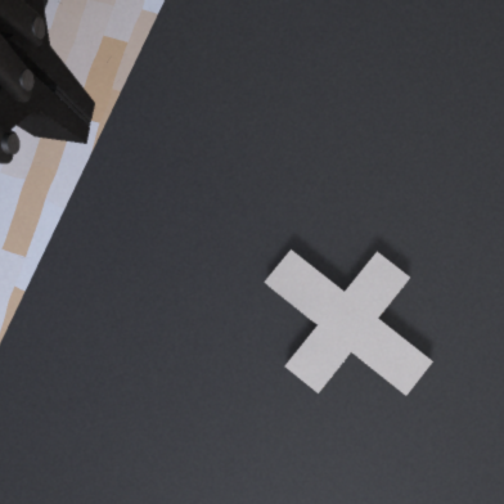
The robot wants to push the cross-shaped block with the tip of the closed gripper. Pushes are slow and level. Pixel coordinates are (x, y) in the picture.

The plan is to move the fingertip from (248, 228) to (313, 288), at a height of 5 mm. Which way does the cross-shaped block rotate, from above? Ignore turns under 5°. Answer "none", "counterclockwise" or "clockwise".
none
